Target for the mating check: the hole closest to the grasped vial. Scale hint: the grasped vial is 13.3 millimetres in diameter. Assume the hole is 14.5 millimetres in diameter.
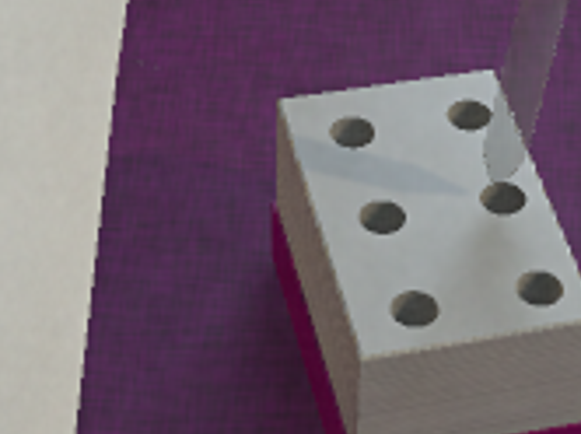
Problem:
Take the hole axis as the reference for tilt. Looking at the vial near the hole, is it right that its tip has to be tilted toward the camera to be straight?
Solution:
No
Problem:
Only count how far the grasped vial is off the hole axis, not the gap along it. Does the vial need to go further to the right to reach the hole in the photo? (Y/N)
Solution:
Y
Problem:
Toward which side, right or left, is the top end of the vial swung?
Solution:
right
